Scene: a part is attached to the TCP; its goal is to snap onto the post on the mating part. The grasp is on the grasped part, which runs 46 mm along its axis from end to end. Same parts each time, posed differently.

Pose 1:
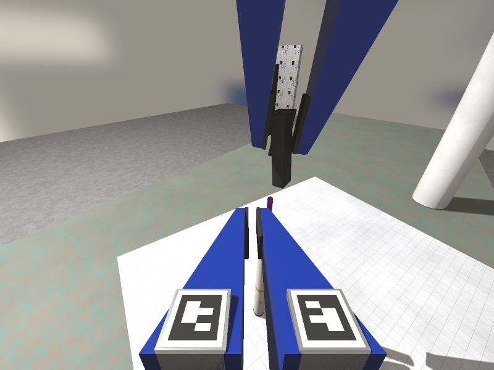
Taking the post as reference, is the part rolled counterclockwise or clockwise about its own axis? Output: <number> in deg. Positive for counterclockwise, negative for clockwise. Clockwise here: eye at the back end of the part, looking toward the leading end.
-28
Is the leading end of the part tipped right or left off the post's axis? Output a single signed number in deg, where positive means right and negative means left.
6
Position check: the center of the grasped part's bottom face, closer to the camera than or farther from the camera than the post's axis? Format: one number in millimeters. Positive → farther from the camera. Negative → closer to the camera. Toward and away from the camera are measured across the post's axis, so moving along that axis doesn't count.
4
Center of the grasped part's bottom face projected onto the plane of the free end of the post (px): [279, 197]

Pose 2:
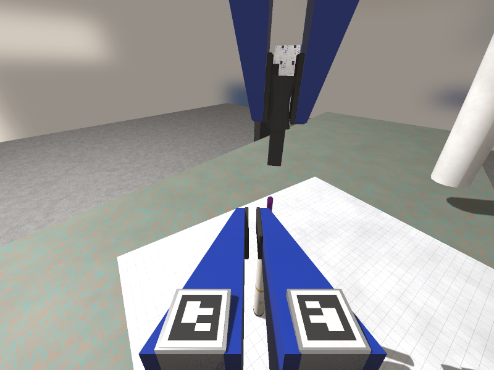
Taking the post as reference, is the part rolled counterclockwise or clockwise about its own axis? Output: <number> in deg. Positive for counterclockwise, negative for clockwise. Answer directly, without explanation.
0
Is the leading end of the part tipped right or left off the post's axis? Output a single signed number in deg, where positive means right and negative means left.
0
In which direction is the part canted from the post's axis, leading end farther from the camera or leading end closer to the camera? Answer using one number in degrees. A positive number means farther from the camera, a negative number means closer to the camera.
0
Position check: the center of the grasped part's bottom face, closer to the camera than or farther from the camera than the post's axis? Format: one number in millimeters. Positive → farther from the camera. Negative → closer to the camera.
0
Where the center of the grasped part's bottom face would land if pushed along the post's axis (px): [270, 199]

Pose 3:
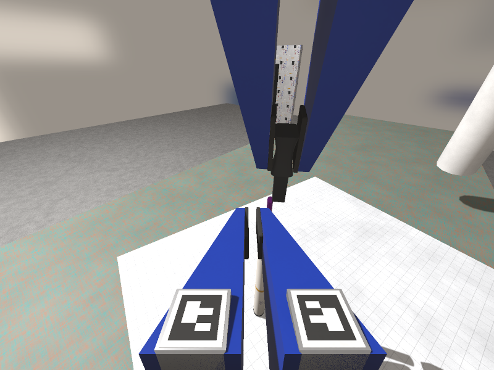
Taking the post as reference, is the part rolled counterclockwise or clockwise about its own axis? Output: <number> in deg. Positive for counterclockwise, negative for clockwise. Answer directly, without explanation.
0
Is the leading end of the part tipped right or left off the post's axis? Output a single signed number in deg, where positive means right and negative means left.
0
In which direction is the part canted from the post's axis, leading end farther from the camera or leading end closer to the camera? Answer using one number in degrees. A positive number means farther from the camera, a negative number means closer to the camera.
9
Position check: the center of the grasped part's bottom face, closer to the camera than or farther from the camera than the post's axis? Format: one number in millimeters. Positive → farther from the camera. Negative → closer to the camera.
-4
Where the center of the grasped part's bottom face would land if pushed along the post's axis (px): [277, 203]

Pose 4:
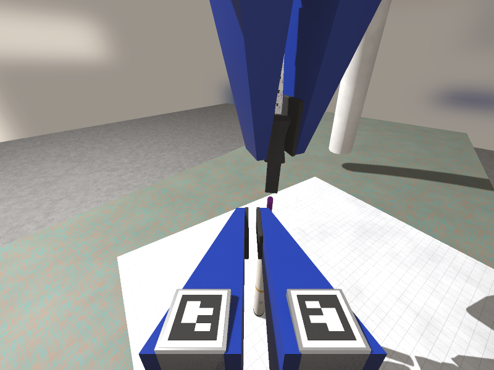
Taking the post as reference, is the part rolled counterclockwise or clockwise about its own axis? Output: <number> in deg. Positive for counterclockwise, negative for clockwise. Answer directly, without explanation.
0
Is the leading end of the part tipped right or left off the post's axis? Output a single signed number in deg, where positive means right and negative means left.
0
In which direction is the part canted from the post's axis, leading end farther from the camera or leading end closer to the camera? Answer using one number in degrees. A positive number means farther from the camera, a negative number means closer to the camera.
0
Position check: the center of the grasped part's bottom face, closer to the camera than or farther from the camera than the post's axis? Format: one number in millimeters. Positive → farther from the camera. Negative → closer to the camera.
0
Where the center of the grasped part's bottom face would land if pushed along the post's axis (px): [270, 199]

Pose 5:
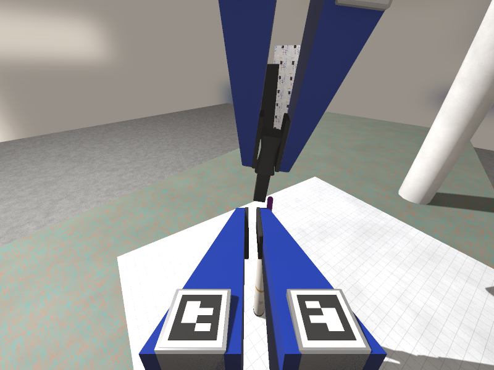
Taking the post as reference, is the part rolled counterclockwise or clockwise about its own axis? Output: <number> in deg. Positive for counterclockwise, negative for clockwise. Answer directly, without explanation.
2
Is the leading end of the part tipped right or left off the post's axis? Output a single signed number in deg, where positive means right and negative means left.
-6
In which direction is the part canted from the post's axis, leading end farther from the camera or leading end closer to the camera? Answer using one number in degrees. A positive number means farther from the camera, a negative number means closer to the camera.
0
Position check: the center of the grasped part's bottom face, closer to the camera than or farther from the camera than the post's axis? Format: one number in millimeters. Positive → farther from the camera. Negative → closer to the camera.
0
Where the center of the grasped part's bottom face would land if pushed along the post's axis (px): [259, 198]

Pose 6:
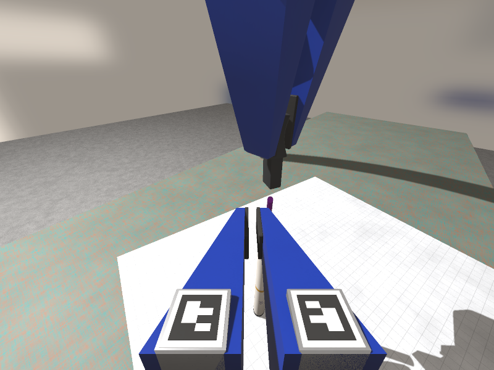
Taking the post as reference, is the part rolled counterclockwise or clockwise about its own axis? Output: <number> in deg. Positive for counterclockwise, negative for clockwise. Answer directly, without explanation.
29
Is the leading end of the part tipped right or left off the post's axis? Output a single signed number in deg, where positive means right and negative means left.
3
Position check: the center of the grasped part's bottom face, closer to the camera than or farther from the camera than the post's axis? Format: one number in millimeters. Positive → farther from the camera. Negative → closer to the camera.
3
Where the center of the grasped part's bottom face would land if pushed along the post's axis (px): [270, 196]

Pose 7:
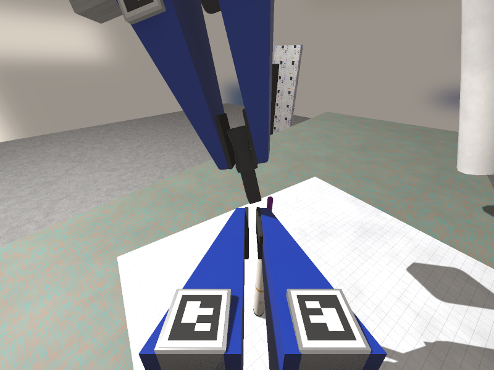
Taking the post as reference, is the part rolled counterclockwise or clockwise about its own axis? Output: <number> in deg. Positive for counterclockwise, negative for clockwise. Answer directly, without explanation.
20
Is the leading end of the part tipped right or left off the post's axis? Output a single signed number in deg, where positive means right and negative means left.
15
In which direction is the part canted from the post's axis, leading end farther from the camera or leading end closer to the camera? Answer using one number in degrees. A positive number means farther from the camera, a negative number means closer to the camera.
-8
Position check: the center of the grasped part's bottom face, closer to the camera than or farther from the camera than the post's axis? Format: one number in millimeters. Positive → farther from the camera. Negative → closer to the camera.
-7
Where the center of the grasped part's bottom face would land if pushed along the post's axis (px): [253, 203]

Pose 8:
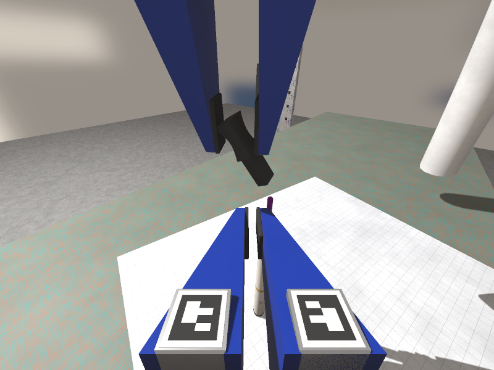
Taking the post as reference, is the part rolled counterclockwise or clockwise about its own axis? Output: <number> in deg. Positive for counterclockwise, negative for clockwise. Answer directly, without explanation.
-24
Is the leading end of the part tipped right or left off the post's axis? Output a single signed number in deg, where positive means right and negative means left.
33
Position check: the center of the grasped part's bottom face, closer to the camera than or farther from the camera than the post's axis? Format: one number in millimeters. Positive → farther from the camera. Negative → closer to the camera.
2
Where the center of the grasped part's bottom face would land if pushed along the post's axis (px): [264, 196]
